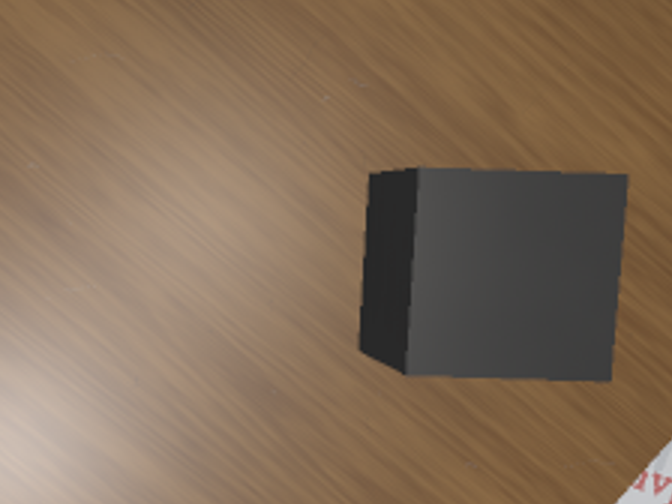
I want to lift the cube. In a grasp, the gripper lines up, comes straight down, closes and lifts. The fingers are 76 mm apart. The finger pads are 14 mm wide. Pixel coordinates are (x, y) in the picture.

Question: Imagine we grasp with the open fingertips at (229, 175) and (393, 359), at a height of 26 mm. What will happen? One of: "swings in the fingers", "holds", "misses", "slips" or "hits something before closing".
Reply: hits something before closing
